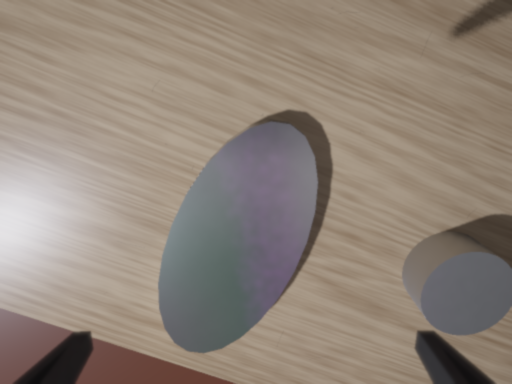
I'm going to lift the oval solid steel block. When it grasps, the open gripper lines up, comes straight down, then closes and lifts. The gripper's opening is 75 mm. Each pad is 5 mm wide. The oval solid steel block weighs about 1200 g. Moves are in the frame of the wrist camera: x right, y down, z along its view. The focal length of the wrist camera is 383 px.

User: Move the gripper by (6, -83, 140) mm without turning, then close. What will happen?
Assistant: The fingers miss it, and close on air.

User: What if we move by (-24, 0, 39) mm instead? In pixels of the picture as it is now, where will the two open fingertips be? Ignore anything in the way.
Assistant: (69, 294) and (294, 294)

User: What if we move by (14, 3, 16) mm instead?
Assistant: (169, 327) and (444, 327)

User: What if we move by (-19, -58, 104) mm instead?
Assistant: (141, 145) and (291, 145)

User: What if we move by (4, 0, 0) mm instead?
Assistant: (107, 340) and (431, 339)

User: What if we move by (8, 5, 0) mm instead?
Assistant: (126, 363) and (449, 362)

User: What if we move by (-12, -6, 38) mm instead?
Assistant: (106, 276) and (332, 276)
